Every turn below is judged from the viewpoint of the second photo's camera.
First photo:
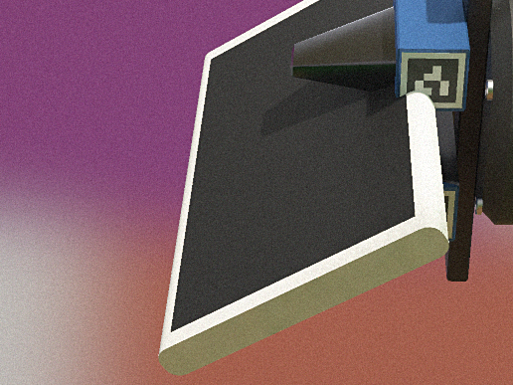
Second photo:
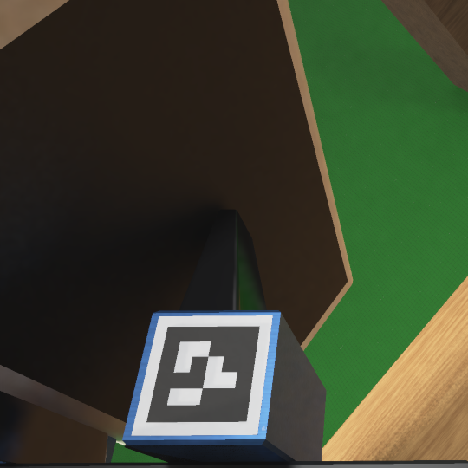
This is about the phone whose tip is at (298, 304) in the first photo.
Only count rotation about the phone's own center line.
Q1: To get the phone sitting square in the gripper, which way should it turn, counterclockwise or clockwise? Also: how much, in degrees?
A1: Counterclockwise, 32°
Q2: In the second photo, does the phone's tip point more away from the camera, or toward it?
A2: Away
